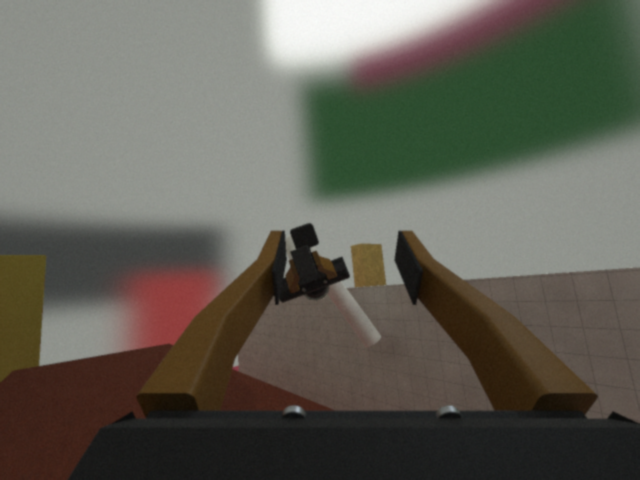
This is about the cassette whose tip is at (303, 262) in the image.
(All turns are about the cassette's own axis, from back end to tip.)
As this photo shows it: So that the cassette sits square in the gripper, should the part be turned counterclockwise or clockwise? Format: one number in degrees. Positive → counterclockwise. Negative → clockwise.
0
